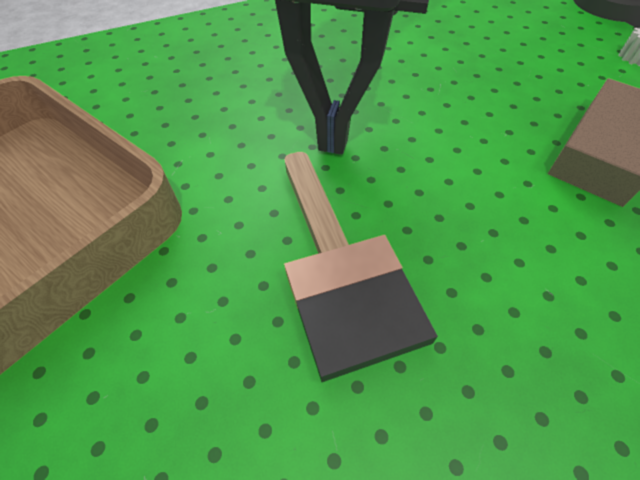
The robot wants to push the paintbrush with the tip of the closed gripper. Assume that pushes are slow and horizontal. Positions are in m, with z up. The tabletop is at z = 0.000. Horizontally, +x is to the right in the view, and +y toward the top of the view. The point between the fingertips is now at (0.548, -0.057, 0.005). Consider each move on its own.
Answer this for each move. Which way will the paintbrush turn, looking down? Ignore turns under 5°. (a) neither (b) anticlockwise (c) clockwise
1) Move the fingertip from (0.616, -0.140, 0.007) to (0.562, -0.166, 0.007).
a
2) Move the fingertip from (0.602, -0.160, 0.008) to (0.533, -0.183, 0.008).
c
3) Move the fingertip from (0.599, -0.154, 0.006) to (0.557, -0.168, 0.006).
a
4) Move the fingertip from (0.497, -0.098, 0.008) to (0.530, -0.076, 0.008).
c
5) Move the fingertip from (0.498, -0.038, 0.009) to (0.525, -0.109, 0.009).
a
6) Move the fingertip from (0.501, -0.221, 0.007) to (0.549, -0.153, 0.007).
c
